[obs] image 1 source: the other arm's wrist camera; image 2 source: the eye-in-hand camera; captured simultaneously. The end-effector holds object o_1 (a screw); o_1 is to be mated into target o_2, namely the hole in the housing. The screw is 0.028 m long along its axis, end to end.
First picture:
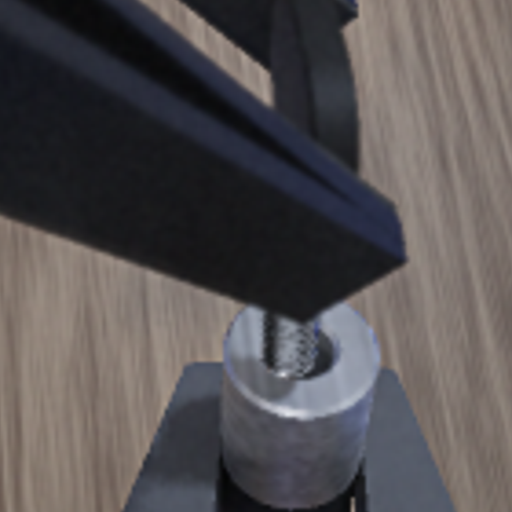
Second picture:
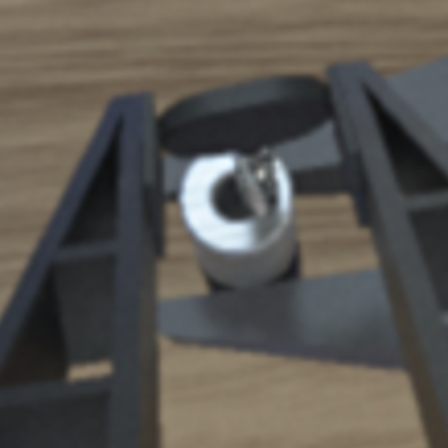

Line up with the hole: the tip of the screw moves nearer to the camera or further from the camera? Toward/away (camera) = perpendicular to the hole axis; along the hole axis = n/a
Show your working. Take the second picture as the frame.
The second picture: tip at [262, 197], hole at [235, 196]
The first picture: tip at [287, 356], hole at [301, 347]
Let g be the gap along the axis, d the offset away from the second picture's camera, and s the offset to the right in the second picture
s ≈ 2.6 mm
In the second picture it looks -0.8 mm out along the axis: 0.3 g + 0.95 d - 0.03 s = -0.8
In the first picture it looks -0.8 mm out along the axis: 0.6 g + 0.19 d - 0.78 s = -0.8
Solving: g = 2.5 mm, d = -1.6 mm
Final answer: Further
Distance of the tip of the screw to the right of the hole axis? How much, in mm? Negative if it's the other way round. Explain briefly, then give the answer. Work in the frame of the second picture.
Tip at [262, 197], hole at [235, 196]
Gap along the axis ≈ 2.7 mm
Pushed straight in, it lands at [264, 205]
Its miss has a component of 26.0 px to the right
Scale that way ≈ 9.82 px/mm
Offset = 26.0 / 9.82 = 2.6 mm
Final answer: 2.6
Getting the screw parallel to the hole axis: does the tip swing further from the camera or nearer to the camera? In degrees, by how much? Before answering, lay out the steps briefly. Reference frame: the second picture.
If it were straight, the screw would be seen about 17° from end-on
It's seen about 17° from end-on
Its back end leans 17 - 17 = 0°
Final answer: 0°
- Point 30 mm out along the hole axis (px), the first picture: [336, 11]
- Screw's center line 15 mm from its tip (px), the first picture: [301, 205]
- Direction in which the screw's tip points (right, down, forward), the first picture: [-0.04, 0.72, 0.69]
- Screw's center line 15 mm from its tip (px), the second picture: [251, 147]
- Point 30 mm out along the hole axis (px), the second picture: [211, 89]
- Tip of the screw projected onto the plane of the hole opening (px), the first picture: [285, 378]
